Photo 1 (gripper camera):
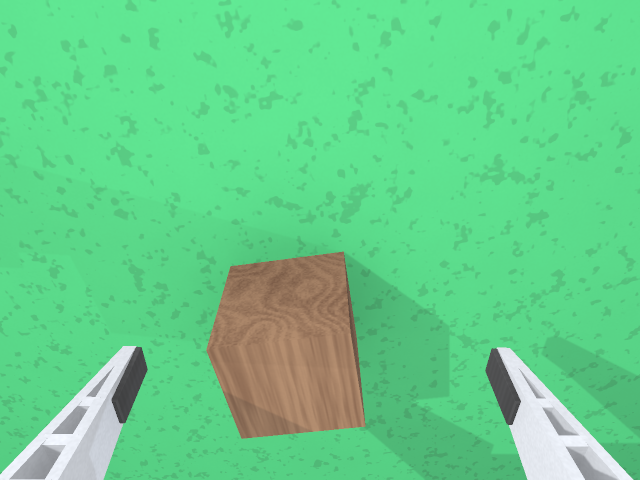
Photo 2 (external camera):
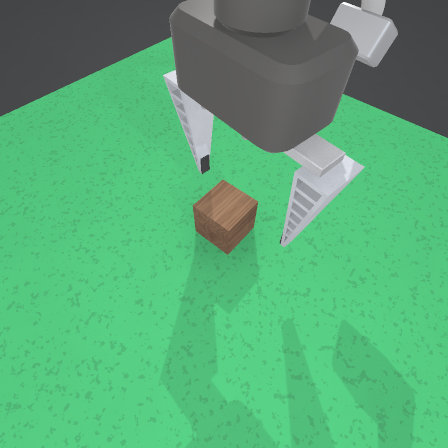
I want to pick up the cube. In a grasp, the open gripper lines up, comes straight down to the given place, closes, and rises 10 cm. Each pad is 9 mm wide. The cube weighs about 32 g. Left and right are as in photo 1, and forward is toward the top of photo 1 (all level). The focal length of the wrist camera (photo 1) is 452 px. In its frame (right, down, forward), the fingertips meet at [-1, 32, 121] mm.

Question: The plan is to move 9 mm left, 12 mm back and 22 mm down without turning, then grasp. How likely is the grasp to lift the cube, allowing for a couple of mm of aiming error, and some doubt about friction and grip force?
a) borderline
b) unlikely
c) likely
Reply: c

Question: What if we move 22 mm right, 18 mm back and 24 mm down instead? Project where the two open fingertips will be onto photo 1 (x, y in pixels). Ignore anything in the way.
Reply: [243, 341] and [519, 343]
